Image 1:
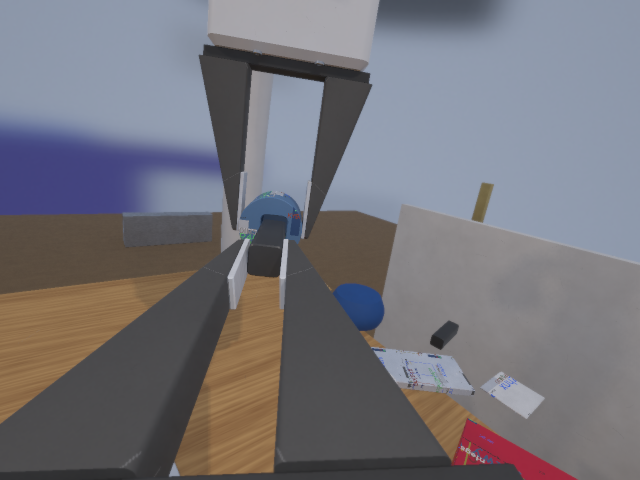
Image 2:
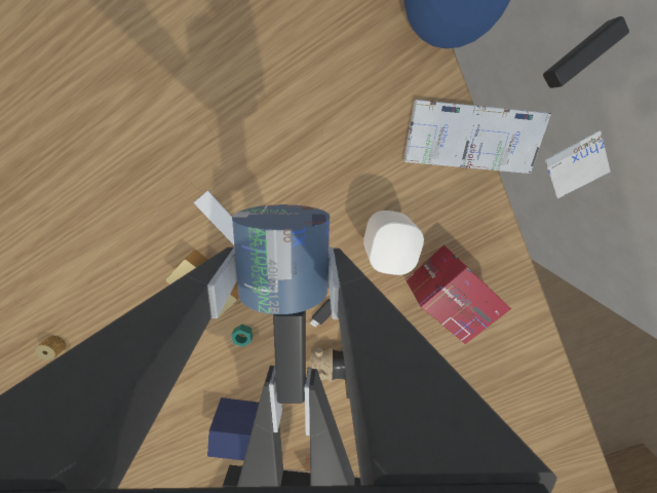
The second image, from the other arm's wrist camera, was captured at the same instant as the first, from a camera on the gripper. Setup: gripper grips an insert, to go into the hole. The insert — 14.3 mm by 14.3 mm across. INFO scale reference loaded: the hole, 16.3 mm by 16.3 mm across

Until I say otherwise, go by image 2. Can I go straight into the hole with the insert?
No. Move the insert 1 mm left. Then push it straight in.
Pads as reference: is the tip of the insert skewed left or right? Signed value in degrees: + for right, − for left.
0.1
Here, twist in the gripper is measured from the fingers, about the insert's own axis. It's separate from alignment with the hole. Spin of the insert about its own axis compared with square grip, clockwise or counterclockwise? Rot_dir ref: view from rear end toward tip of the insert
Clockwise
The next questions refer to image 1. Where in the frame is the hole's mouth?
[273, 228]
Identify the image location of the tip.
[273, 231]
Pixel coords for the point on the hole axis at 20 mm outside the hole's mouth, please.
[270, 236]
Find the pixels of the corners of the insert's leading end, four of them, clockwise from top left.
[263, 219], [285, 222], [283, 243], [261, 241]
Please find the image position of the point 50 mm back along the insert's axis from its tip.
[264, 260]
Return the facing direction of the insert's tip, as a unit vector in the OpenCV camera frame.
[-0.06, -0.26, 0.96]
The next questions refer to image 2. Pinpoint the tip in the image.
[289, 306]
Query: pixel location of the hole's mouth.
[287, 290]
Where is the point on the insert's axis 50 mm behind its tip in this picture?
[291, 390]
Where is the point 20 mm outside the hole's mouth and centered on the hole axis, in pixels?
[288, 328]
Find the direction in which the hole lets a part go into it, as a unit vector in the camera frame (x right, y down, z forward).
[0.02, -0.94, -0.35]
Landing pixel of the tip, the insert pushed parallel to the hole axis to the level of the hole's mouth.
[289, 290]
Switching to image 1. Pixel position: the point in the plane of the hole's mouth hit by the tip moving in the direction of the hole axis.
[274, 228]
